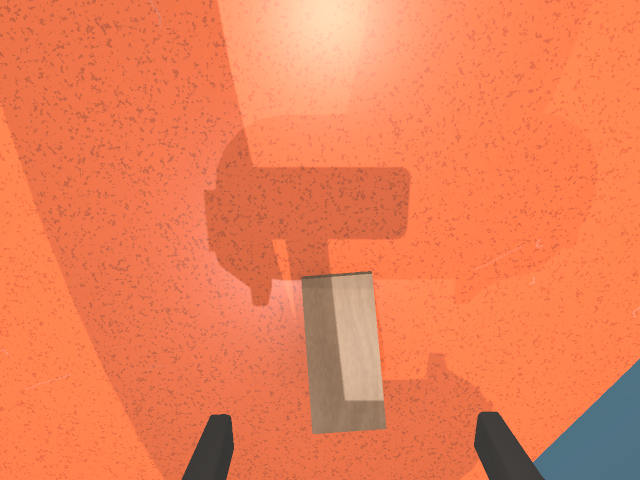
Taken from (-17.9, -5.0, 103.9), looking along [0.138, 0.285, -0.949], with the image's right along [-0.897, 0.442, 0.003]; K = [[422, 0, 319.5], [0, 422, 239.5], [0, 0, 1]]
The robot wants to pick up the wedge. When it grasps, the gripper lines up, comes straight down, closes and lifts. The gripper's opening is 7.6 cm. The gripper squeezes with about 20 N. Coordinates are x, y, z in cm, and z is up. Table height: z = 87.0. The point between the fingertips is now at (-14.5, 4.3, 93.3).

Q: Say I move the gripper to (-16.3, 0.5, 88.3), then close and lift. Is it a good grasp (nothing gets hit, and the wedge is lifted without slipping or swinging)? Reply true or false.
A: false
